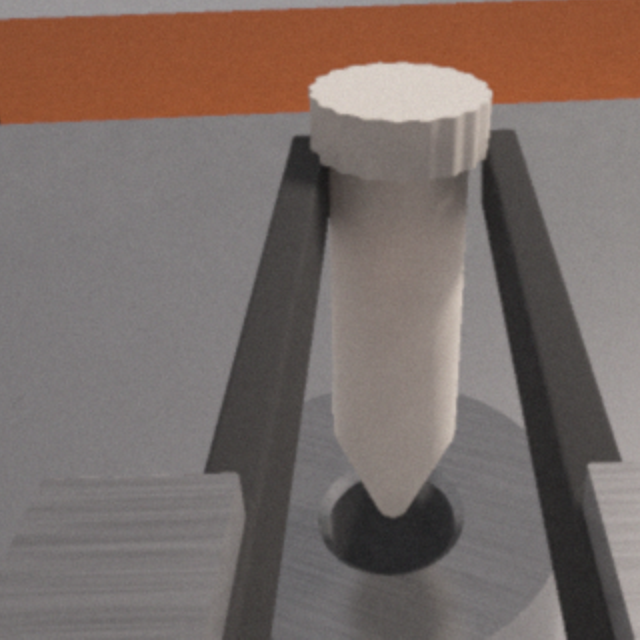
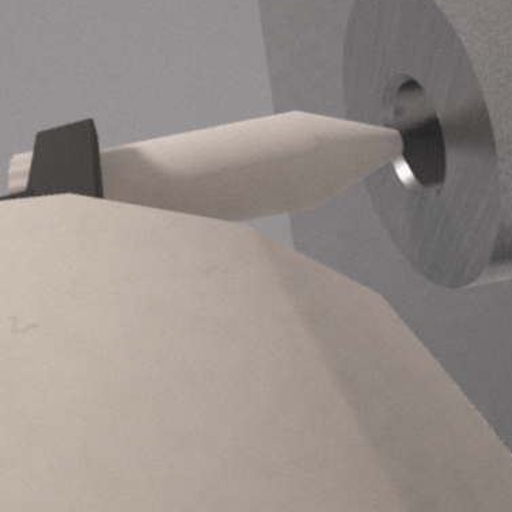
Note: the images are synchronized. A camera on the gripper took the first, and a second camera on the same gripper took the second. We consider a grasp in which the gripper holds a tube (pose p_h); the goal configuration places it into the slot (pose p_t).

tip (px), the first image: (392, 505)
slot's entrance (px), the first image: (391, 513)
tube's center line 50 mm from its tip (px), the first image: (396, 297)
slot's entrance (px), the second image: (410, 137)
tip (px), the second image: (396, 142)
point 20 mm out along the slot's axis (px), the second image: (323, 157)
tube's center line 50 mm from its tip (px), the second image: (182, 182)
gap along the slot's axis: 3.9 mm
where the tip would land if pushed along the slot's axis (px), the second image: (414, 138)
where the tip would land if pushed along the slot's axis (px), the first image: (393, 519)
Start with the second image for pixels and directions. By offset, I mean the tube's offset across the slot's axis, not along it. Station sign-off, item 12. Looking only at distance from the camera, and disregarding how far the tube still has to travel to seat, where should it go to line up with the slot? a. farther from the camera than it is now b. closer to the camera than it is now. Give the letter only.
a
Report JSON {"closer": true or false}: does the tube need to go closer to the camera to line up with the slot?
{"closer": false}
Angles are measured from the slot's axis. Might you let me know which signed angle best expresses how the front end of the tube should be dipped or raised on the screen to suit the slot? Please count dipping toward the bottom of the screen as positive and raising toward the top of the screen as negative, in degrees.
-2°
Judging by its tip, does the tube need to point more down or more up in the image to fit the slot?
up
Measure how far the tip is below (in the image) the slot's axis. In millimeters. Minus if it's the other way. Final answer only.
0.4
